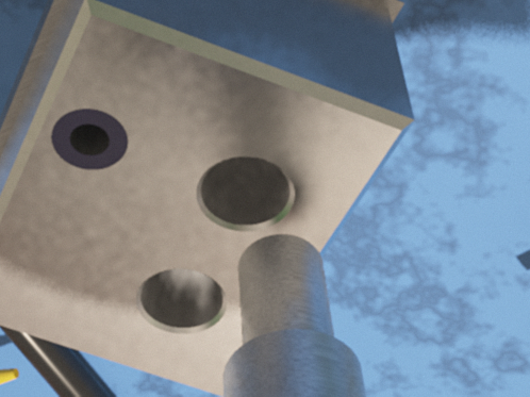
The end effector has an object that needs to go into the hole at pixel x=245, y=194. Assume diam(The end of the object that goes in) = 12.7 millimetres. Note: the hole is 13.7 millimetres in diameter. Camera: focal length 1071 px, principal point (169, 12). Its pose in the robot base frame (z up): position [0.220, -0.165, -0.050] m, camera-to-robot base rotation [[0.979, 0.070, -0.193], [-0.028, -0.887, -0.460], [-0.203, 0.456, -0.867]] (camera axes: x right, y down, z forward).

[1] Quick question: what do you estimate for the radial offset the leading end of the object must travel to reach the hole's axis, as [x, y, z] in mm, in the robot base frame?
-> [-5.1, 7.2, 1.3]
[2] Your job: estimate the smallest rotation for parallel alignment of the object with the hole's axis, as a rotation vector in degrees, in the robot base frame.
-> [0, -2, 0]
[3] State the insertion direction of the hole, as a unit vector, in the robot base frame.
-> [-0.15, 0.07, -0.99]
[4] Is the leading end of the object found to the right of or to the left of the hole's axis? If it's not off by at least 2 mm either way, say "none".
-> Right
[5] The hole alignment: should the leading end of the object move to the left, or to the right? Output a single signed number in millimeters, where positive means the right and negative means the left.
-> -5.0
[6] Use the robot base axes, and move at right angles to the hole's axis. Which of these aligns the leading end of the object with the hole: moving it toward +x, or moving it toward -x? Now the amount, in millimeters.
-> -x, 5.1 mm
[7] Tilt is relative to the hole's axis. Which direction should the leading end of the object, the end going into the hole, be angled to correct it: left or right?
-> right
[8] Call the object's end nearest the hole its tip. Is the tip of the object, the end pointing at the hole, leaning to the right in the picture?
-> No
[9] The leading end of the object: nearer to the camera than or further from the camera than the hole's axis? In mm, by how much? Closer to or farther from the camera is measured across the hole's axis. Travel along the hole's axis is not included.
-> Further, 7.4 mm
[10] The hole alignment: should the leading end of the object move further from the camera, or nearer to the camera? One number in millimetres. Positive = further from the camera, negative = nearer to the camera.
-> -7.4
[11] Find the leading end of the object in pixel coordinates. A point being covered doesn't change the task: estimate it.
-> (280, 264)
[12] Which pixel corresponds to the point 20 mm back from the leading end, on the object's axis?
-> (291, 371)
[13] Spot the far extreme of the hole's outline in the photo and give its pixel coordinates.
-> (246, 228)
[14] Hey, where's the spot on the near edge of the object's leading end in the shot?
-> (279, 234)
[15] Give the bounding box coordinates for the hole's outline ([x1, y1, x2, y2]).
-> [200, 159, 290, 228]
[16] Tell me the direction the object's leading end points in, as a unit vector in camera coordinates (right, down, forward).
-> [0.01, -0.52, 0.85]
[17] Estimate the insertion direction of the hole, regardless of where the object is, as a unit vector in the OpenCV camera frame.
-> [0.05, -0.52, 0.85]
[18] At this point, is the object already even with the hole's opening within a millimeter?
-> No
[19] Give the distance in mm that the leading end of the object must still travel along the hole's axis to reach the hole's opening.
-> 7.2 mm
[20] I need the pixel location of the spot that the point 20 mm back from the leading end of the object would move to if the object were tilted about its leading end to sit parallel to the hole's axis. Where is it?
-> (285, 371)
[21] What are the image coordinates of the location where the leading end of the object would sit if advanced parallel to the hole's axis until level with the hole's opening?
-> (278, 230)
